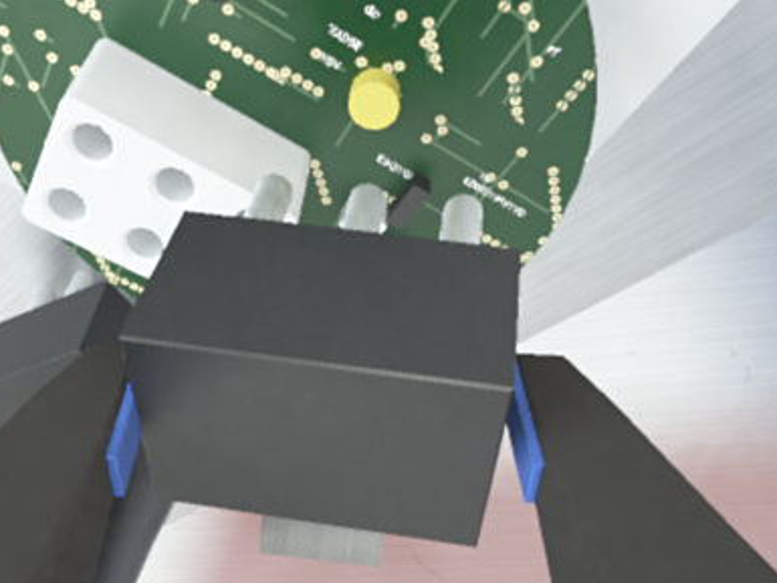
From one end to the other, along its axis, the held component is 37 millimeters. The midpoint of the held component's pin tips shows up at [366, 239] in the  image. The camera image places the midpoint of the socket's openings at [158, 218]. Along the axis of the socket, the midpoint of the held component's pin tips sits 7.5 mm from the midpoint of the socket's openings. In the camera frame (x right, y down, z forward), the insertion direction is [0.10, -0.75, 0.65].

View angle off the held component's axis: 36 deg
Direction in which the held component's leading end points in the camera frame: [0.17, -0.72, 0.67]
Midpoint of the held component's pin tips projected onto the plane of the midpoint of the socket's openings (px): [370, 206]
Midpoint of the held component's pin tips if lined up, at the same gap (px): [145, 251]
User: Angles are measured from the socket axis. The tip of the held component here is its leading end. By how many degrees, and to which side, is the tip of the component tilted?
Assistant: 5° to the right
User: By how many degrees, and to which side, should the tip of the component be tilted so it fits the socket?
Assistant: 5° to the left
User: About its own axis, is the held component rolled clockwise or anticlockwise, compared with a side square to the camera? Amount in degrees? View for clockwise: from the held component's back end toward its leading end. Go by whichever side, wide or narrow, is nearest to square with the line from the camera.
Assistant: Anticlockwise, 10 deg
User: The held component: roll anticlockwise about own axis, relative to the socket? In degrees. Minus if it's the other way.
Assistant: 29
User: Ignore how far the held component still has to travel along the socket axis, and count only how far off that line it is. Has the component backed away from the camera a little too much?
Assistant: No
